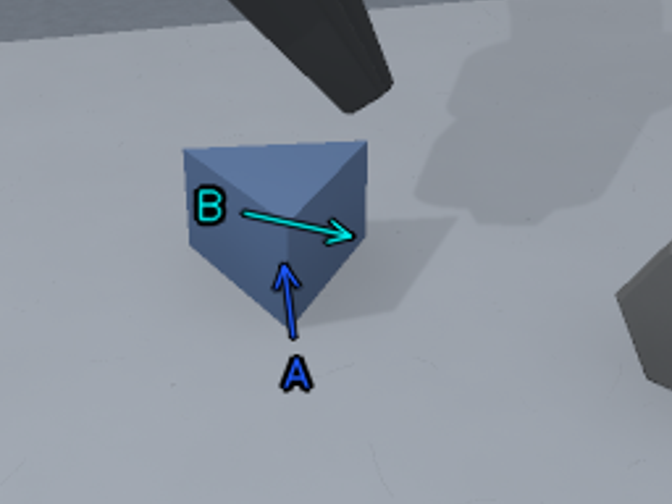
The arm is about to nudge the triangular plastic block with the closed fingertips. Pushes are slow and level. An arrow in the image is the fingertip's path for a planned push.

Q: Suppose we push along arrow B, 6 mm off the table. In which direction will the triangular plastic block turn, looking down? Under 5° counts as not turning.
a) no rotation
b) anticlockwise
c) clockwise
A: c
